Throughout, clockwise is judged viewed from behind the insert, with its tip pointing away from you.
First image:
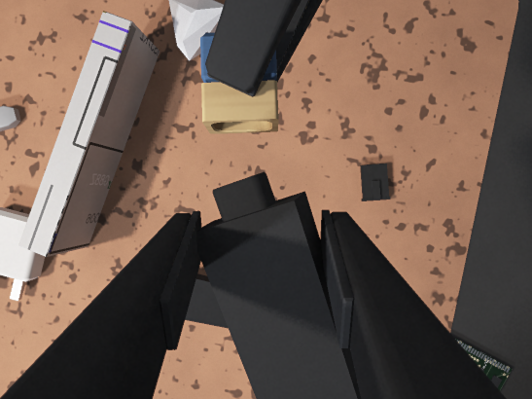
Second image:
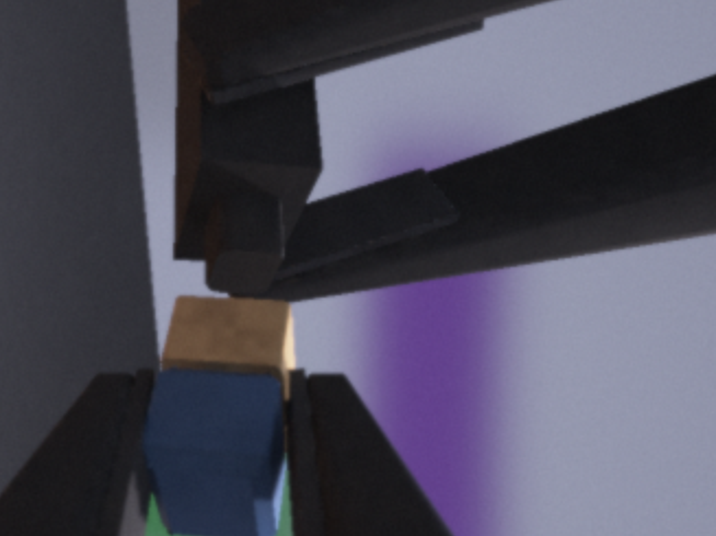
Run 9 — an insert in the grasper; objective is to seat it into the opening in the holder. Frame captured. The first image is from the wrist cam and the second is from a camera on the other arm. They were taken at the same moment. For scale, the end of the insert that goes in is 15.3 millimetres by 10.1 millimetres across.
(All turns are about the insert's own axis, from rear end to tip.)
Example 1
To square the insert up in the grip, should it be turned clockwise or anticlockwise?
clockwise
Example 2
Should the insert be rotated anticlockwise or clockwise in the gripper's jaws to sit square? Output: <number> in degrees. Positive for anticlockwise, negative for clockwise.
-15
